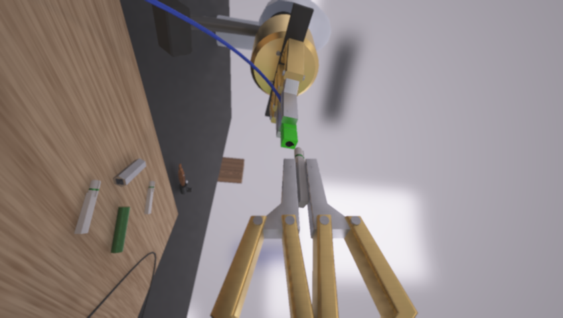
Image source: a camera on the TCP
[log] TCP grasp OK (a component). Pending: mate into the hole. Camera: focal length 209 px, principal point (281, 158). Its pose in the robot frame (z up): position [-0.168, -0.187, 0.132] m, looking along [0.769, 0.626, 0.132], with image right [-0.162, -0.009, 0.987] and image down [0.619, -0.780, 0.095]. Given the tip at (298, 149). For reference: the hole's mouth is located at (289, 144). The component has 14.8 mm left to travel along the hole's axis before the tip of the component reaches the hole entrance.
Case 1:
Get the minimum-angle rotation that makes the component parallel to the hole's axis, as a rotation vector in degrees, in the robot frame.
[-1, 0, 0]
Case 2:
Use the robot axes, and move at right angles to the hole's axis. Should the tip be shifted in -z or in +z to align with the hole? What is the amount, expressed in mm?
-z, 3.6 mm
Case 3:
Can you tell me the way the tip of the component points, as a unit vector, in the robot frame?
[0.04, 1.00, 0.01]
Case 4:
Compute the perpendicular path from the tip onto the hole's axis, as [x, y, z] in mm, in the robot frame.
[10.4, -0.4, -3.6]
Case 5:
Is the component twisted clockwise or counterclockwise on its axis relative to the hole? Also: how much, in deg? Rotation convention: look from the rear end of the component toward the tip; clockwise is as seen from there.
Hard to tell from this view: somewhere between 29° clockwise and 9° counterclockwise. A closer look or another angle would help.
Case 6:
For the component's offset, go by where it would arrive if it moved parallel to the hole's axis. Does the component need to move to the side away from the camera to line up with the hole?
Yes
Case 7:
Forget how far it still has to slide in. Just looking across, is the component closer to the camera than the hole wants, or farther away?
closer
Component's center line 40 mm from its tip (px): (301, 200)
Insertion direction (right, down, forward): [-0.01, -0.75, 0.66]
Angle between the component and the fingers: 1°
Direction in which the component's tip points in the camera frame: [0.00, -0.75, 0.66]
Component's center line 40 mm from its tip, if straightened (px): (302, 200)
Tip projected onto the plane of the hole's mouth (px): (296, 134)
